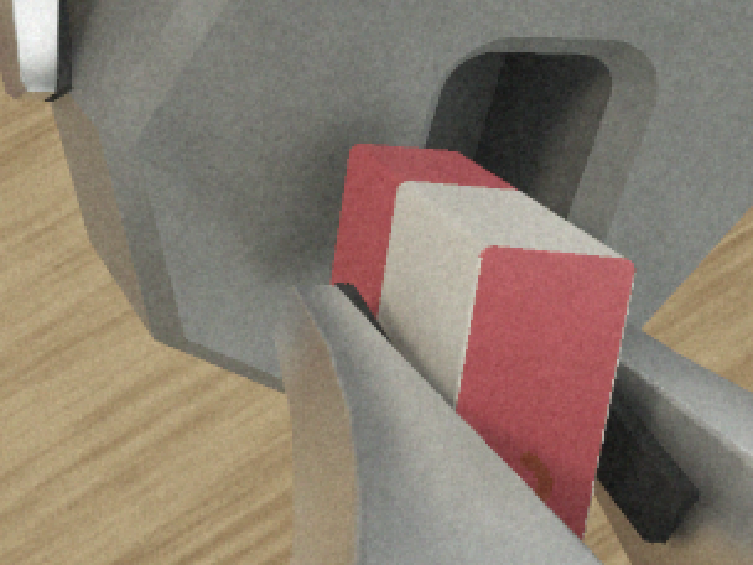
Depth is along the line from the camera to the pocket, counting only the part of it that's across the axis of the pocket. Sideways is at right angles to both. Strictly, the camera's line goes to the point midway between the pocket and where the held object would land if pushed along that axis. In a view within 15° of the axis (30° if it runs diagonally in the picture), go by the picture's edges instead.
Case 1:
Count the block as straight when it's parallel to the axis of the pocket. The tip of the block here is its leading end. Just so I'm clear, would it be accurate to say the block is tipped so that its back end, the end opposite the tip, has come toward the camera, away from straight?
Yes
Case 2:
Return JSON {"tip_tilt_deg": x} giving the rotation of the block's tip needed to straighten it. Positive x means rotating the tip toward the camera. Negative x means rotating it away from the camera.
{"tip_tilt_deg": 18.0}
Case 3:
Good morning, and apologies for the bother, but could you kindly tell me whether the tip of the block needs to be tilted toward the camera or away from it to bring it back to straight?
Toward
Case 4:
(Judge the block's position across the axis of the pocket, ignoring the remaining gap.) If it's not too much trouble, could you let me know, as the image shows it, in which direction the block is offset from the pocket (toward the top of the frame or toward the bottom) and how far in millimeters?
Toward the bottom of the frame, 9.1 mm
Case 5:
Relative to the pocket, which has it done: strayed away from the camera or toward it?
toward
